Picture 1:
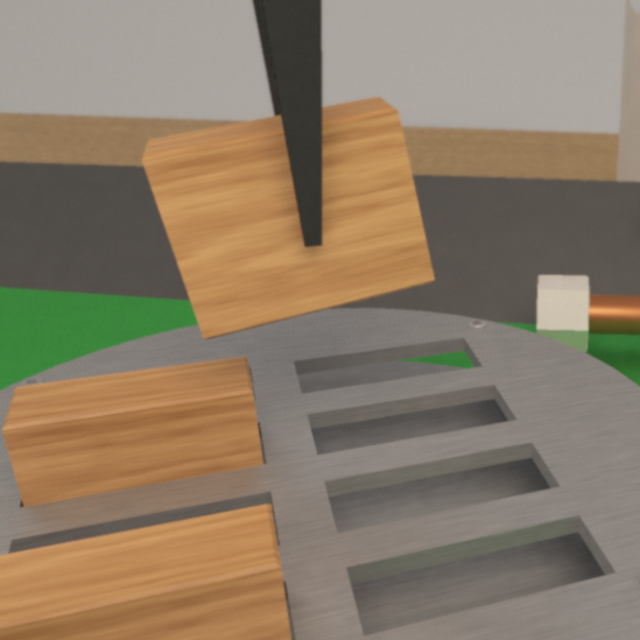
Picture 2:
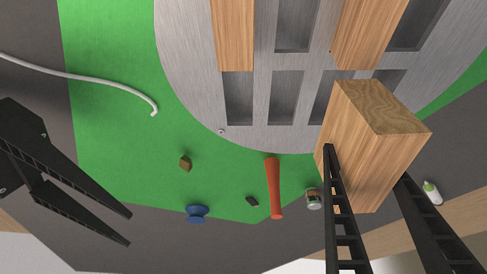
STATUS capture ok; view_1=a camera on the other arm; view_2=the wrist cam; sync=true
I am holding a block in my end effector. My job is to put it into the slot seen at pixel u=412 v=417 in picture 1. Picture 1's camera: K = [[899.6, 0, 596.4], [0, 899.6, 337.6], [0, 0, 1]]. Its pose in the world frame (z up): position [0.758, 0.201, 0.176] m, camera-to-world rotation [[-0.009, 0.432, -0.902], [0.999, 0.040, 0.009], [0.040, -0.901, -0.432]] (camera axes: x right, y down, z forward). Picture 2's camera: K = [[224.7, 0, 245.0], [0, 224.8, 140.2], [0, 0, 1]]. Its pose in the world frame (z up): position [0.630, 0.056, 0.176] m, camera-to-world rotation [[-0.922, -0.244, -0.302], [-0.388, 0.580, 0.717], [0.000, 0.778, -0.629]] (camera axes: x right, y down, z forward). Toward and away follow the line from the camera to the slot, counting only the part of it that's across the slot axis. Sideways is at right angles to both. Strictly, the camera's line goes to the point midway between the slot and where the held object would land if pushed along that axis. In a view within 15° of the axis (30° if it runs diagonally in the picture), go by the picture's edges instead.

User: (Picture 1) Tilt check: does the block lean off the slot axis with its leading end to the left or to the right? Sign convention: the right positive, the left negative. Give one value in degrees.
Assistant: +9

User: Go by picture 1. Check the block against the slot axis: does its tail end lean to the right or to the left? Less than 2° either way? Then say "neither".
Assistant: left

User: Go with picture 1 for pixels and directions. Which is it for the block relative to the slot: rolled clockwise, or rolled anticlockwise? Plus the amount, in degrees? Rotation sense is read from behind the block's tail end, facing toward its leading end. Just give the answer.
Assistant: clockwise, 1°

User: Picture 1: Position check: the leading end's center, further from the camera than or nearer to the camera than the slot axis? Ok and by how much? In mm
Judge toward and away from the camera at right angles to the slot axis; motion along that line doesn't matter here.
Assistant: nearer, 15 mm

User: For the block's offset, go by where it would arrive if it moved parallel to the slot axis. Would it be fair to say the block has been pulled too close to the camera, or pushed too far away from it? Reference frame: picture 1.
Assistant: pulled
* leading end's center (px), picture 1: [319, 296]
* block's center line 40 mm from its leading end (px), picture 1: [278, 151]
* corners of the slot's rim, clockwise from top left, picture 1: [307, 414], [494, 384], [517, 419], [317, 455]
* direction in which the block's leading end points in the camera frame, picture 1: [0.12, 0.89, 0.43]
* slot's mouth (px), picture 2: [328, 100]
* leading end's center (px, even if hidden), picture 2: [339, 121]
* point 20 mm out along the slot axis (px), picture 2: [334, 117]
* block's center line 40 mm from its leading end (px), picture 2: [369, 170]
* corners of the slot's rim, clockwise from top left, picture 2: [323, 69], [356, 69], [332, 125], [307, 125]
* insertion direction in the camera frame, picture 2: [0.00, -0.78, 0.63]
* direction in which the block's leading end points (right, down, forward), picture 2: [-0.06, -0.67, 0.74]
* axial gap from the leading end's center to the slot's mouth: 49 mm
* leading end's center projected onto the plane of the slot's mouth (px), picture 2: [323, 75]
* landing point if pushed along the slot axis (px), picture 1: [334, 450]
